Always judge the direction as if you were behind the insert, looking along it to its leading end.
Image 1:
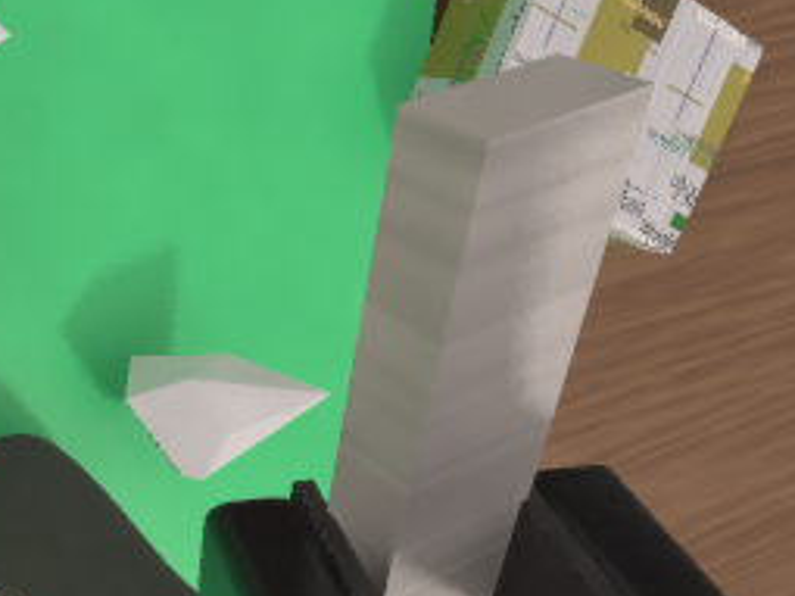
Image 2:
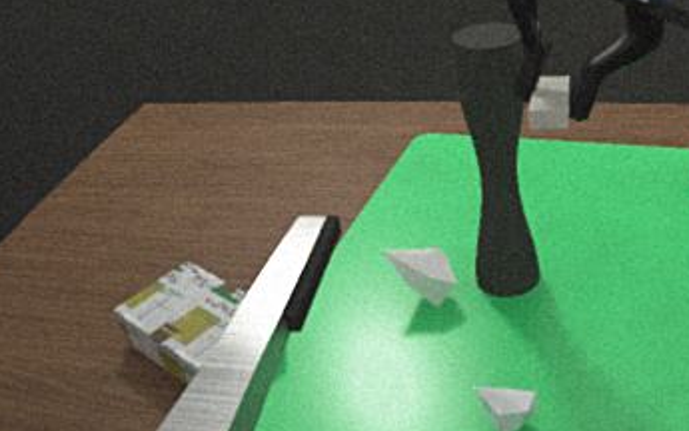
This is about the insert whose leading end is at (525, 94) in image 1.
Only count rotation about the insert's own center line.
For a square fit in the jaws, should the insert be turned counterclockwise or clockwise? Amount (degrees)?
22.5° counterclockwise
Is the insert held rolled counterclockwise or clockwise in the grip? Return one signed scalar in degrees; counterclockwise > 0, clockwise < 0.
-22.5
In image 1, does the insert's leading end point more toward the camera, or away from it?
toward
